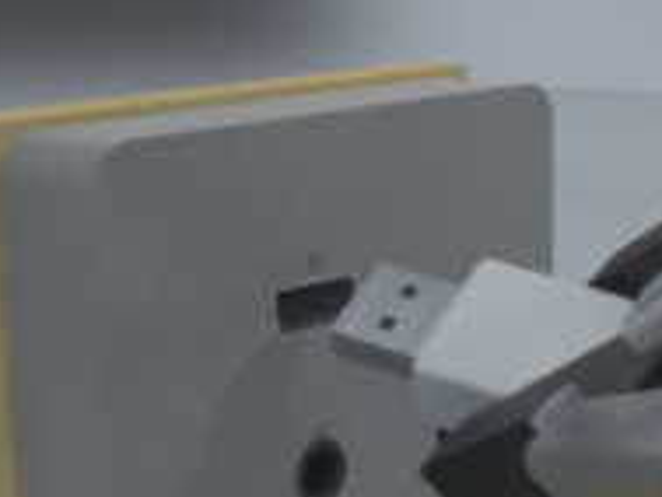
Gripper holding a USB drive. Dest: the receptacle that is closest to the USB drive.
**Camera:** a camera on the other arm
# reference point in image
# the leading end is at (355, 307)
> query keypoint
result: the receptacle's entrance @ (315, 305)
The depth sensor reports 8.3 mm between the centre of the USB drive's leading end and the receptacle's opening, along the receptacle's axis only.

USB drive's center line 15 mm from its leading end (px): (474, 344)
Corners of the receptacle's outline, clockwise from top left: (276, 292), (352, 274), (353, 317), (277, 336)
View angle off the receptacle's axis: 46 degrees
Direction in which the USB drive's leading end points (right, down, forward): [-0.87, -0.30, 0.40]
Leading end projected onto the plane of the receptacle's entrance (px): (304, 298)
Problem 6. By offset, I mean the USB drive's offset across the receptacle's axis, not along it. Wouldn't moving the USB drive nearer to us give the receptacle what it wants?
No
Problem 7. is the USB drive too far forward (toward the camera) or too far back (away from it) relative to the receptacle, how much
too far forward, 2.1 mm
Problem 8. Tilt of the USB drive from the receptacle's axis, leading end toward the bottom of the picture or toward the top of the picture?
Up
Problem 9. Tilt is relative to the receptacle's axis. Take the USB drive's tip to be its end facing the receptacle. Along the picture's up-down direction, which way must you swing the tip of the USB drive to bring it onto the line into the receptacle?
Downward
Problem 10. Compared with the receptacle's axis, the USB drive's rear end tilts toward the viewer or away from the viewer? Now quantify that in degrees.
19 degrees away
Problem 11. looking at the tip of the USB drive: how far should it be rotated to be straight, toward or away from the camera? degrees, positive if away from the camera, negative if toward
+19°
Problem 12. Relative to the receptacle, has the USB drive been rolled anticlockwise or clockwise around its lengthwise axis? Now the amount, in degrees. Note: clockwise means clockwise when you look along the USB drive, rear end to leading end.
30 degrees anticlockwise
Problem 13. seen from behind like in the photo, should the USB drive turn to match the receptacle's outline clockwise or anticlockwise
clockwise
